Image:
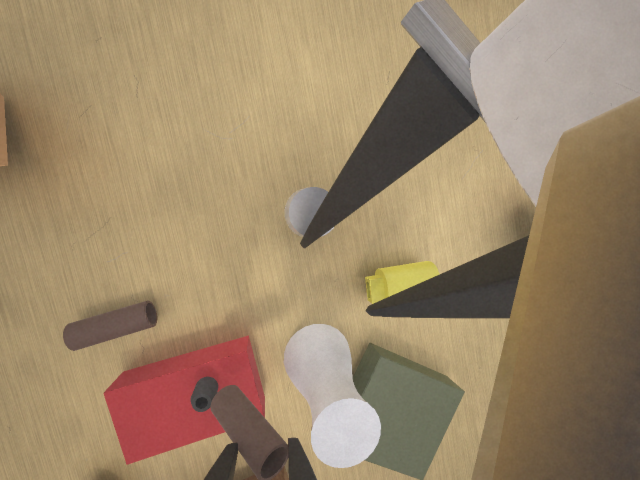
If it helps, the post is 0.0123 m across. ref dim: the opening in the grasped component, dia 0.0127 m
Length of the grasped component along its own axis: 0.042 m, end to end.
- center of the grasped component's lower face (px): [225, 399]
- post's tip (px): [201, 402]
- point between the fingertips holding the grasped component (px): [263, 444]
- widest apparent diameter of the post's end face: 20 px
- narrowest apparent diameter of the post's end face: 18 px
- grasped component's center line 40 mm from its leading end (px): [271, 458]
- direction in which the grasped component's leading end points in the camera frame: [-0.68, -0.24, 0.70]
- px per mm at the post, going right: 2.0
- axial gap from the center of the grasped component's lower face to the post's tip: 6.3 mm
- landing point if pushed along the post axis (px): [227, 392]
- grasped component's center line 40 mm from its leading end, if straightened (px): [211, 462]
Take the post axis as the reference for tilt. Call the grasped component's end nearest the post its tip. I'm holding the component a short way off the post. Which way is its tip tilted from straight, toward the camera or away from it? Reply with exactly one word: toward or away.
toward
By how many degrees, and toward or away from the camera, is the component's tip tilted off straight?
2 degrees, toward the camera.
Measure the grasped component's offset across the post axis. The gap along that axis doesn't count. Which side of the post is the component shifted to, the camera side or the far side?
The camera side, 7.6 mm.
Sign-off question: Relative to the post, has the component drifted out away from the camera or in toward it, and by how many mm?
In toward the camera, 7.6 mm
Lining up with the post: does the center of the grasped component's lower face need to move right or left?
left
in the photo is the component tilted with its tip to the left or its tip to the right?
left
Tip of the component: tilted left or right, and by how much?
Left by 35°
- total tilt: 35°
